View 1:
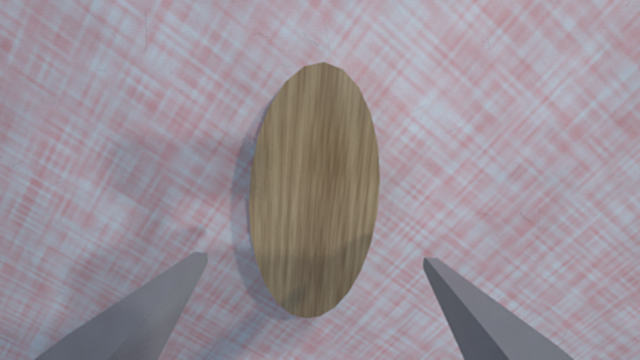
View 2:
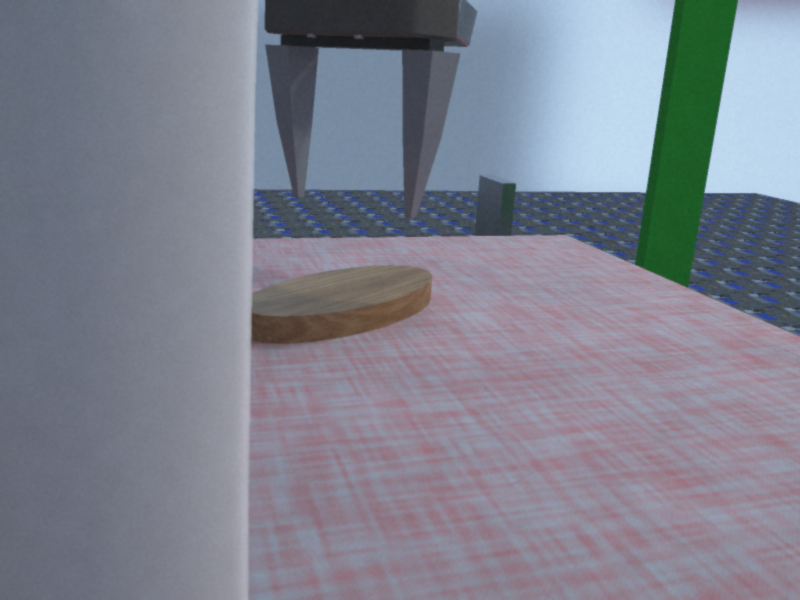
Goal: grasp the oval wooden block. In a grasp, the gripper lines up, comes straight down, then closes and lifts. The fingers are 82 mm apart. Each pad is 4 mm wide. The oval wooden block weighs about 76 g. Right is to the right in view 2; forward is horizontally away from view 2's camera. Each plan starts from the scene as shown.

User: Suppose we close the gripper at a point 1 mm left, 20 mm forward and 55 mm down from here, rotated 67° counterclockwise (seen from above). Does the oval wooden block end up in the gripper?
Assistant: No.

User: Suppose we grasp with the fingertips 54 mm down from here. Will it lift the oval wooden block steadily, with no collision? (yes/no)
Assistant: yes

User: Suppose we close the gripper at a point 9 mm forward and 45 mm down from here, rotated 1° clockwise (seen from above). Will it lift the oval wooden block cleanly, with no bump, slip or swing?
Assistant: No.

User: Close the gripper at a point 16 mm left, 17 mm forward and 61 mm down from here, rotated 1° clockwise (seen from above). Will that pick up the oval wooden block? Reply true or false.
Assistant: false

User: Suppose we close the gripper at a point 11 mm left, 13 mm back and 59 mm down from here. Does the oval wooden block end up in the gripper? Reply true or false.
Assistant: true

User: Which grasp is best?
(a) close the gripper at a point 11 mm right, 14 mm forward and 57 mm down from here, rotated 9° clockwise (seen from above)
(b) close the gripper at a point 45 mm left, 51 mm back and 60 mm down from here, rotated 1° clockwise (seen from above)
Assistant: (a)

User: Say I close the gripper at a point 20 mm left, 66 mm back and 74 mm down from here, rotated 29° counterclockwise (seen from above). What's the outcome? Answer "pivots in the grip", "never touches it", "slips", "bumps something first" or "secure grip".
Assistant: bumps something first

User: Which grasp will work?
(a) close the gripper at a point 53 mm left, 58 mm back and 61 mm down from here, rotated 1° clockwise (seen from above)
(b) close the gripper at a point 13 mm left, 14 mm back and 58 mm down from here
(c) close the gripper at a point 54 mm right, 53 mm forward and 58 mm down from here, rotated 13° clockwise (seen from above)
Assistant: (b)

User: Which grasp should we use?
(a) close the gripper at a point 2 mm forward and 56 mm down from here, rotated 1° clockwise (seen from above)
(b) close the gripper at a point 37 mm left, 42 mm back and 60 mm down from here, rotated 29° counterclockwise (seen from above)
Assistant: (a)
